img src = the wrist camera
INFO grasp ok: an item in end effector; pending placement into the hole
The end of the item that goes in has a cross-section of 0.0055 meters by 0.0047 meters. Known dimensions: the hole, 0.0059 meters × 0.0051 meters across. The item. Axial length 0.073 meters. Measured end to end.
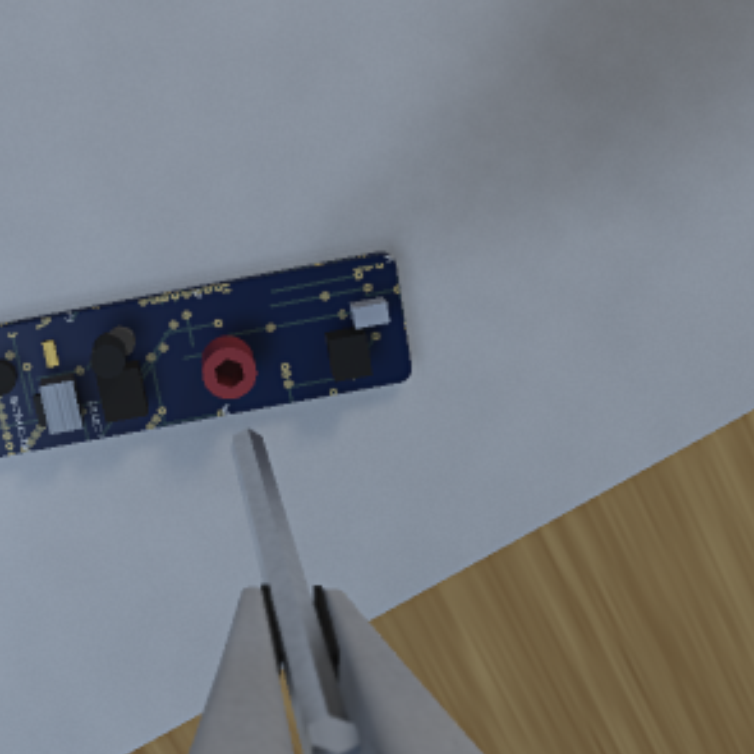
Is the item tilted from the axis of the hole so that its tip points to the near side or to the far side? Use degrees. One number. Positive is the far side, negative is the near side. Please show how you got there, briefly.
Tip at [246, 442]
50 mm back along its center line: [297, 632]
If it were straight, that would be at [278, 610]
The difference has a component of 26.1 px to the far side
At about 7.79 px/mm, that's 26.1 / 7.79 = 3.4 mm
Its tail end leans asin(3.4 / 50) = 4° that way, so its tip points to the near side
=> -4
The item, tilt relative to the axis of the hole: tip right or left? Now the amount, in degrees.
left, 2°
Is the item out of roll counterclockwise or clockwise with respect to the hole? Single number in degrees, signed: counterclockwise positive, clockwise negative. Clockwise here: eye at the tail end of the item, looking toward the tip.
-13
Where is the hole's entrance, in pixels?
[229, 373]
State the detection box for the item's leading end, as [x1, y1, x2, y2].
[231, 428, 261, 457]
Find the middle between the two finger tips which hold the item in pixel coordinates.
[290, 605]
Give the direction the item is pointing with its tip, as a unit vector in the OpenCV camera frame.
[-0.06, -0.29, 0.96]
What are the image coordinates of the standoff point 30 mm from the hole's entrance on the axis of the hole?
[240, 434]
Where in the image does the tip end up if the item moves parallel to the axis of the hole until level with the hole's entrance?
[233, 375]
